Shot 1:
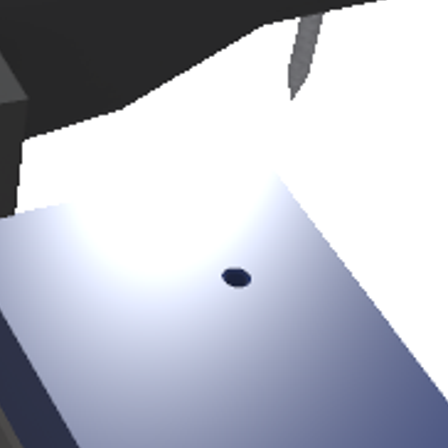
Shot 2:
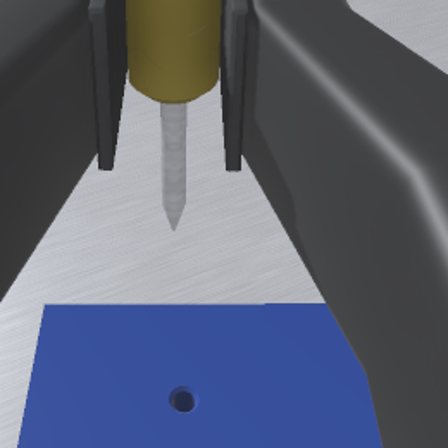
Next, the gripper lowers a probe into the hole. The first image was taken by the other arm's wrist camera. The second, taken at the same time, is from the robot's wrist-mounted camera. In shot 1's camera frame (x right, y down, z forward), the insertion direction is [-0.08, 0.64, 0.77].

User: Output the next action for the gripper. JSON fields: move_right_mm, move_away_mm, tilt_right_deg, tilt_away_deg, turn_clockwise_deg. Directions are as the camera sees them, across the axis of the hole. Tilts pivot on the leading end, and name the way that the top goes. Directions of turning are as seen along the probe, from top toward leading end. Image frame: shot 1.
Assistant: {"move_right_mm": -2.0, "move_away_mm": -3.6, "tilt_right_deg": 0, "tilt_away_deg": 0, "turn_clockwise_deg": 0}

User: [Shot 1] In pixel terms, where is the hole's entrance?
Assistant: (236, 277)

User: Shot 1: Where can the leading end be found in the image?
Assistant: (291, 100)

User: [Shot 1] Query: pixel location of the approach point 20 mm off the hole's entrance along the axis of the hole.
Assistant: (257, 190)

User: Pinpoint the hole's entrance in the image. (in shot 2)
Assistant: (183, 399)

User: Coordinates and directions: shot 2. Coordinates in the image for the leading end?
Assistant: (173, 229)

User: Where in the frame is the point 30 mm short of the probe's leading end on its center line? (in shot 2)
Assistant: (173, 68)

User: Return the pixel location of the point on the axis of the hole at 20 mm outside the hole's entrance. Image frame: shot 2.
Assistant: (184, 322)

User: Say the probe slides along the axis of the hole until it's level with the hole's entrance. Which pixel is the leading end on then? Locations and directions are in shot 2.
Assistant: (173, 380)

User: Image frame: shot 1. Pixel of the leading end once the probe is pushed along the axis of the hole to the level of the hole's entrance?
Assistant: (250, 267)
